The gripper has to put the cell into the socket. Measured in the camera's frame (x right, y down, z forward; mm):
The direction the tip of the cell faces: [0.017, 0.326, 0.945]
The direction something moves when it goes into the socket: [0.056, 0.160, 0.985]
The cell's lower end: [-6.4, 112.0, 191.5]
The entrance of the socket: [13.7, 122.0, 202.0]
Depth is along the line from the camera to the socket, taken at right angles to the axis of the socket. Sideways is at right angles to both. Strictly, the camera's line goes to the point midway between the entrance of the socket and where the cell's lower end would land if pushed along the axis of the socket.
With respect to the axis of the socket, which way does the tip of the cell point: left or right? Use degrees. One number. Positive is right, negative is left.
-1.2

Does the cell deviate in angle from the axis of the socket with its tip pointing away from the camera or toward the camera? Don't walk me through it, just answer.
Away

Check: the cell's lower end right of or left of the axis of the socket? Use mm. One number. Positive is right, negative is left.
-20

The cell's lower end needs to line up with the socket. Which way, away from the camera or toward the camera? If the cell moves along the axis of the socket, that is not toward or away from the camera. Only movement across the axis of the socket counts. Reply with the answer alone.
Away
